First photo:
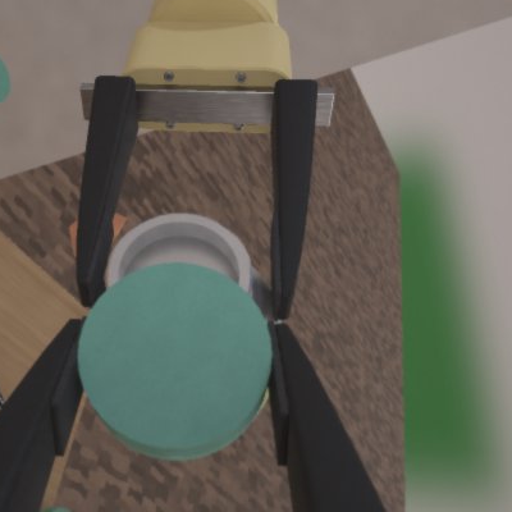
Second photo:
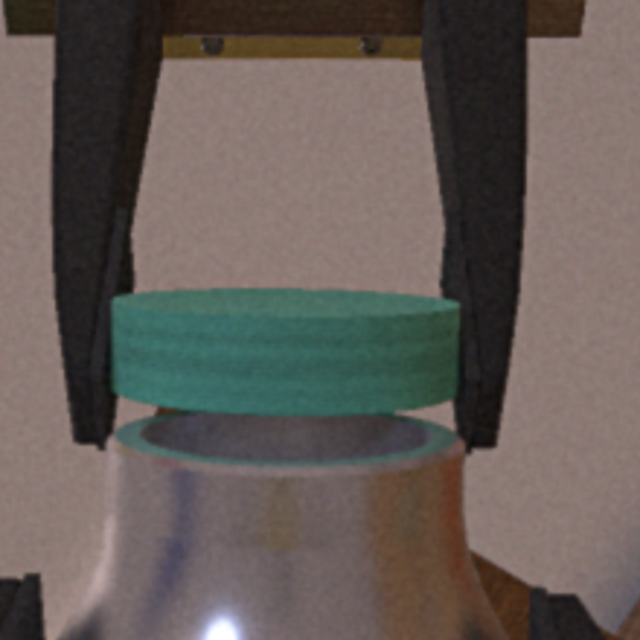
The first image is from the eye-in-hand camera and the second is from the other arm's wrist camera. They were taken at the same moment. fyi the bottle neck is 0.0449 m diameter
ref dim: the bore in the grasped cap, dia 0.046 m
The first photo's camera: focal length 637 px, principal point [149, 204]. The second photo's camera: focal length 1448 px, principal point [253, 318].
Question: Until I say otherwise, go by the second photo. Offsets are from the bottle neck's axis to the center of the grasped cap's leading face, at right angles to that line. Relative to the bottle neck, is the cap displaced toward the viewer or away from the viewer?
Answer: Away from the viewer
